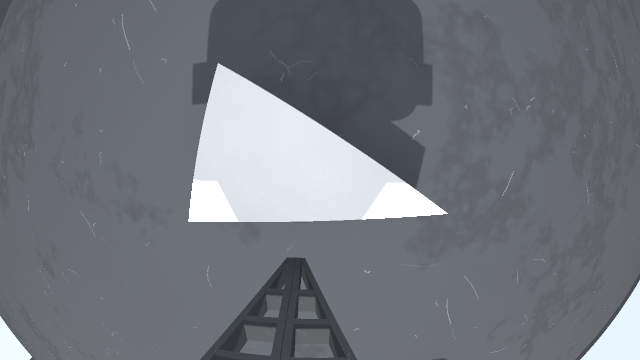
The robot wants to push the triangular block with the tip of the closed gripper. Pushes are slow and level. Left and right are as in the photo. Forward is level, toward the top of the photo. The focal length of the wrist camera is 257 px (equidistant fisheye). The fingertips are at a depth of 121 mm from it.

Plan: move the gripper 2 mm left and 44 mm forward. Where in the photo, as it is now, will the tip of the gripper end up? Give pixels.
(288, 177)

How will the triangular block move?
It slides along with almost no turn.

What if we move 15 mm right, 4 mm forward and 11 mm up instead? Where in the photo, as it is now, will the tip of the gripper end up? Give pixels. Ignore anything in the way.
(328, 270)

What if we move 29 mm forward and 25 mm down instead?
(298, 194)
